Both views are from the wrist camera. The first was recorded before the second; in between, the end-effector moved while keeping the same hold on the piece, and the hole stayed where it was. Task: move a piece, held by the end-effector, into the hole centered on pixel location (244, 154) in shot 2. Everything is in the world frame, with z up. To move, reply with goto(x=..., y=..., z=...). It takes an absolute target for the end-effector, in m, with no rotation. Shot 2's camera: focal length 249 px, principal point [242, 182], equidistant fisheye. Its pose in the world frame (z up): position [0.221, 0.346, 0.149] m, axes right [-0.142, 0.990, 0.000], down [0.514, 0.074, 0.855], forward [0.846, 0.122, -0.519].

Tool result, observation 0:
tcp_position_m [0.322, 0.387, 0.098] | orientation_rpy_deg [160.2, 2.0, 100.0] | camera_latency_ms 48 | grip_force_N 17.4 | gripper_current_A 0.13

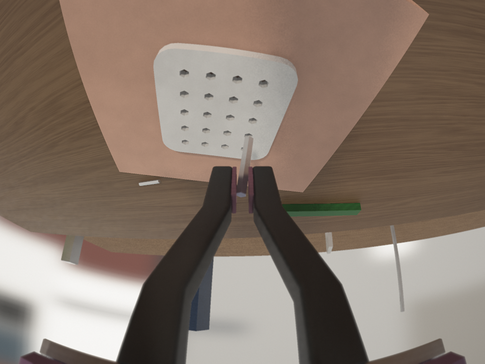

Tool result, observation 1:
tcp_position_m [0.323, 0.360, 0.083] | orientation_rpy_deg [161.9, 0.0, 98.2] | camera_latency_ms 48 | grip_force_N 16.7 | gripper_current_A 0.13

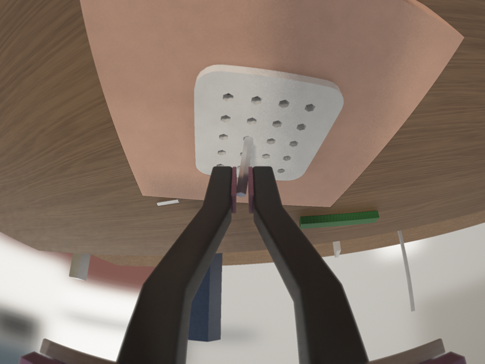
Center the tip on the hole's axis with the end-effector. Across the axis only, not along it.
goto(x=0.348, y=0.361, z=0.083)
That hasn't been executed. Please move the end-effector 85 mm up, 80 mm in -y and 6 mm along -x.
goto(x=0.317, y=0.280, z=0.168)
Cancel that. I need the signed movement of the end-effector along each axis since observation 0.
[0.001, -0.027, -0.015]
